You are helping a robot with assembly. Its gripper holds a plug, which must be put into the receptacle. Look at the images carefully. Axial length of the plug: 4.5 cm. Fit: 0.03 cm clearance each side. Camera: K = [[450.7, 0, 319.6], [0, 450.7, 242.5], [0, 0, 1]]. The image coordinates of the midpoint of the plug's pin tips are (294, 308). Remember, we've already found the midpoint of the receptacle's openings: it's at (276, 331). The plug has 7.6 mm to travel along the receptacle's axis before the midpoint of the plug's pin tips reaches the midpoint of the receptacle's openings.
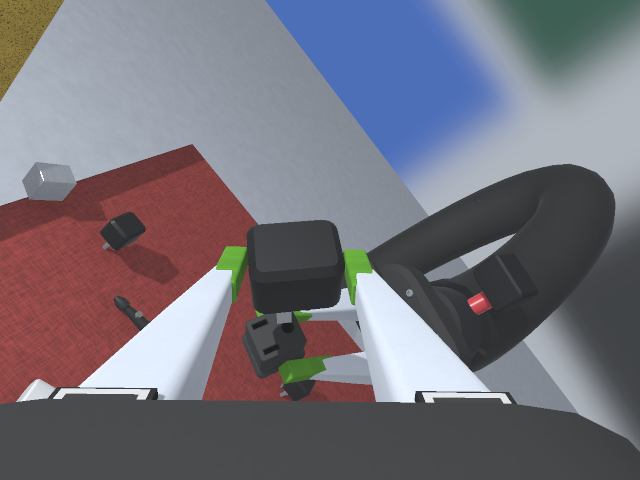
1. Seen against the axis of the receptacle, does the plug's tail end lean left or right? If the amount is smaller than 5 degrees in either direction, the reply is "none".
Left
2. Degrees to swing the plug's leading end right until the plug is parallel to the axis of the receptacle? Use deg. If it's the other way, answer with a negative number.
-6
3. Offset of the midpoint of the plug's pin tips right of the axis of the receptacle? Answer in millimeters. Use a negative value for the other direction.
+6
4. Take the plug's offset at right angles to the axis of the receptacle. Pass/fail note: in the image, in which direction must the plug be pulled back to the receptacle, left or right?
Left
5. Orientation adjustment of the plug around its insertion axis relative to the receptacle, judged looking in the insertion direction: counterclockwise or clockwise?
counterclockwise
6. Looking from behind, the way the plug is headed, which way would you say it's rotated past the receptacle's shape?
Clockwise.
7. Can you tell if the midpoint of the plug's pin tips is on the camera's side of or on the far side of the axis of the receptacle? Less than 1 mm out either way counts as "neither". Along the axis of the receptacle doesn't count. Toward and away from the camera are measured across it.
Far side
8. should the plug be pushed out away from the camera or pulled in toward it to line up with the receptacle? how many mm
pulled in toward the camera, 10 mm
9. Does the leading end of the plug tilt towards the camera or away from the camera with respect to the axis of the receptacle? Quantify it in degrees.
8 degrees towards
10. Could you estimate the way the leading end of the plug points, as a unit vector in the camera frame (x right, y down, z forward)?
[-0.05, 0.63, 0.77]
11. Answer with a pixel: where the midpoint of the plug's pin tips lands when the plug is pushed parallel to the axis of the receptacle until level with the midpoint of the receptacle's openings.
(292, 314)
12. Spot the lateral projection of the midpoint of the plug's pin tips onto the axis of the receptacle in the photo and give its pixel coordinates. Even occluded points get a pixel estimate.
(277, 326)
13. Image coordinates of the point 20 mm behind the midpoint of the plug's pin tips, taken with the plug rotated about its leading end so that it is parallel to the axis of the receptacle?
(298, 290)
